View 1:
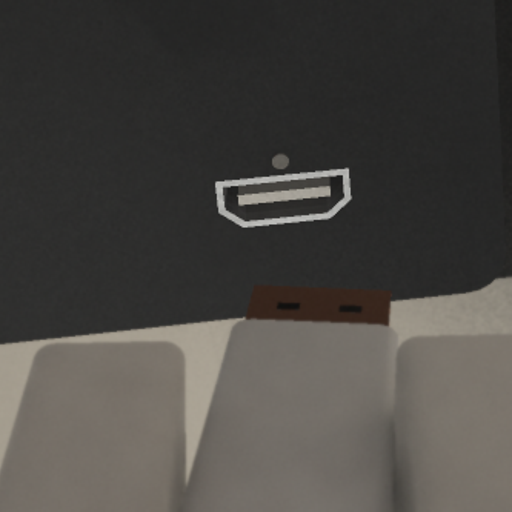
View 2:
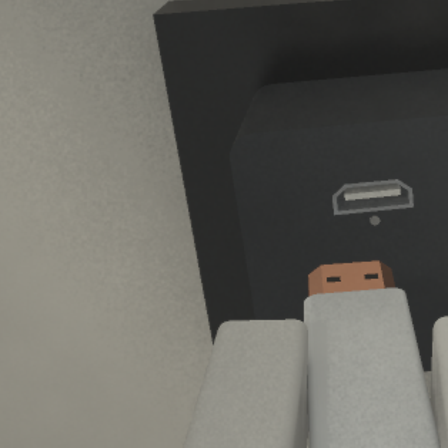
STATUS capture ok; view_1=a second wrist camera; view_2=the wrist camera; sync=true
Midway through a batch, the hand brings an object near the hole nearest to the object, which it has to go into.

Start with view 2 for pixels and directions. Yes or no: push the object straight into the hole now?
No. Tilt the object's rear end 6 degrees to the left and 5 degrees toward the viewer, pivoting on its tip. Twist it 6 degrees anticlockwise, as seen from its rear end. Shift the object 3.9 mm to the right and 1.8 mm toward the viewer. Then guide it straight in.
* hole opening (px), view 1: (284, 199)
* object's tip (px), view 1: (322, 306)
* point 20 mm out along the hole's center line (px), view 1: (284, 294)
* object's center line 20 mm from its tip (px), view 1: (303, 422)
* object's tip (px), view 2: (350, 272)
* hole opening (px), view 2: (372, 196)
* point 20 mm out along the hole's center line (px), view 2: (373, 248)
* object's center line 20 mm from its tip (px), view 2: (361, 358)
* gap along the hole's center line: 24.9 mm
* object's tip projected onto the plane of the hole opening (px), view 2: (353, 204)
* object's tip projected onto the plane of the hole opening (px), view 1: (317, 185)
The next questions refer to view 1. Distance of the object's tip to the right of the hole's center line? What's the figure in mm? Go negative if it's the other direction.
4.0
